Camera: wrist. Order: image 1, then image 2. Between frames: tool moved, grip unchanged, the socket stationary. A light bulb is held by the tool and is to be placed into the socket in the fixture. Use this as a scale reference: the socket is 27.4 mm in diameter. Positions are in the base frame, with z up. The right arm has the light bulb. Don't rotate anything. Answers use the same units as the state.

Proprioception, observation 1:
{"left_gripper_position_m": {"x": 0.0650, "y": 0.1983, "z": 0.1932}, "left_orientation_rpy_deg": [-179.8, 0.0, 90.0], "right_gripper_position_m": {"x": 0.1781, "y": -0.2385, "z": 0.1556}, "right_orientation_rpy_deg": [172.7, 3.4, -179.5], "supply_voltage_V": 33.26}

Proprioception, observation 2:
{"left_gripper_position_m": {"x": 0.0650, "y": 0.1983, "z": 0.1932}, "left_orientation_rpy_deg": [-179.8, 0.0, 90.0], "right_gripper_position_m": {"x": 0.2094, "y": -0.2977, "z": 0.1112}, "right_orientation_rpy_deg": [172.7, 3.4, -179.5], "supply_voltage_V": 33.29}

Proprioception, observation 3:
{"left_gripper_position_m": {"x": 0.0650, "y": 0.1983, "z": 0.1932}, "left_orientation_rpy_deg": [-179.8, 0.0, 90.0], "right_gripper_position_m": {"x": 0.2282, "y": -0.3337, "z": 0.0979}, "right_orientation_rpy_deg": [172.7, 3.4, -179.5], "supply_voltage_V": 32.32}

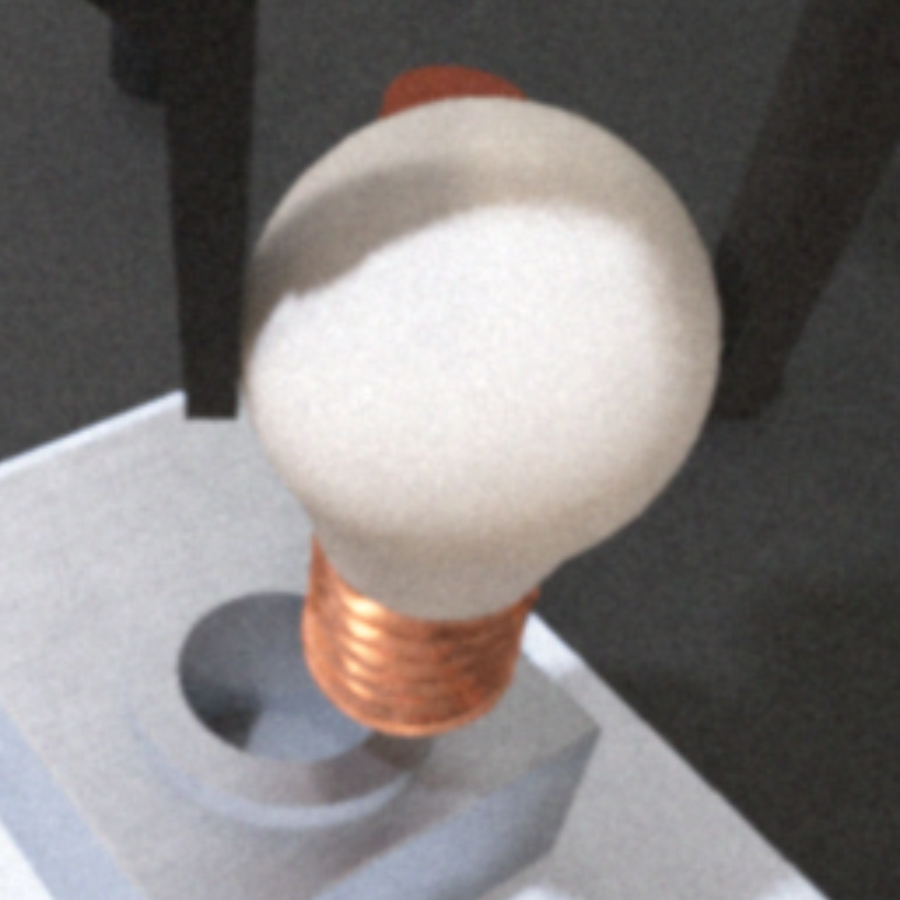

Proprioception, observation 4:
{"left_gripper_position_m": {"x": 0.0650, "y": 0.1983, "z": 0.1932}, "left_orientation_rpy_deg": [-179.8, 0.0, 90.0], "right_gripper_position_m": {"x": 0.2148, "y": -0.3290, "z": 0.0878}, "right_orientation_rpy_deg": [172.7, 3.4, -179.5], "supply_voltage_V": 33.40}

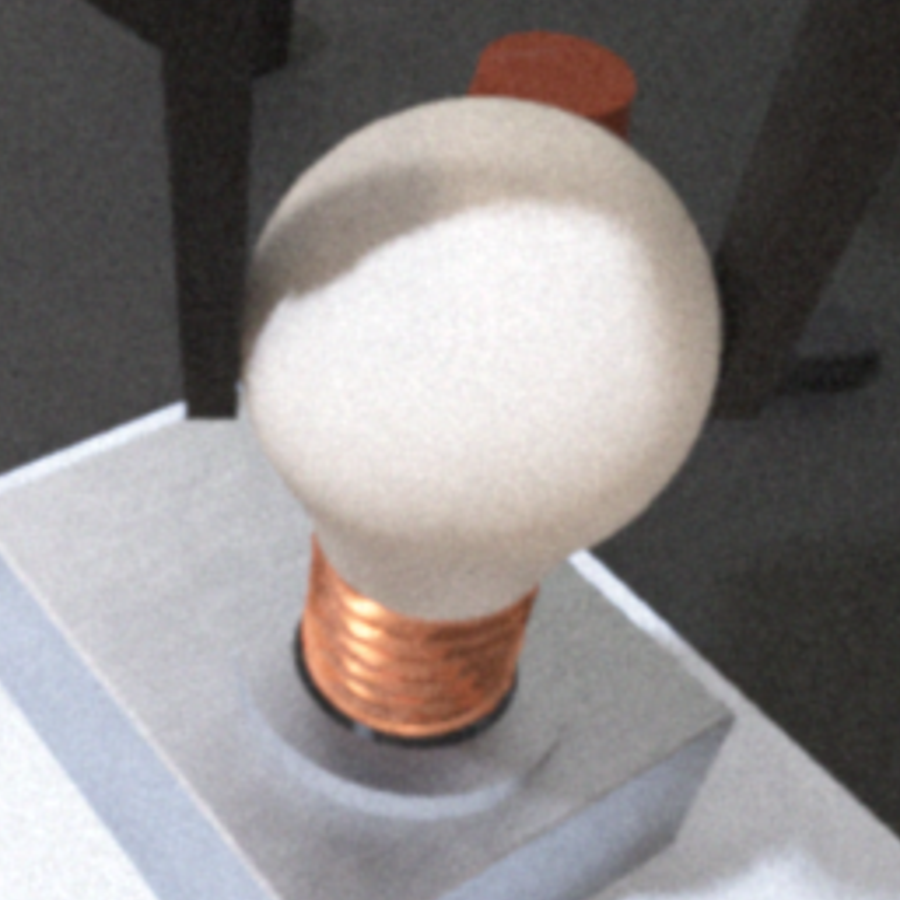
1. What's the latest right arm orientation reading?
[172.7, 3.4, -179.5]
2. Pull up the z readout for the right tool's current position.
0.0878 m
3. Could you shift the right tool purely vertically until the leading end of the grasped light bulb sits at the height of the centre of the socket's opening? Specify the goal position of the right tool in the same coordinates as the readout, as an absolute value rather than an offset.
{"x": 0.2148, "y": -0.3290, "z": 0.0860}
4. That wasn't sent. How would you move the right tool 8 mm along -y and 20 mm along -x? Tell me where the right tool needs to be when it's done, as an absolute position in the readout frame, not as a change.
{"x": 0.1948, "y": -0.3370, "z": 0.0878}
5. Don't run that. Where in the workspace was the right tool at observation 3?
{"x": 0.2282, "y": -0.3337, "z": 0.0979}
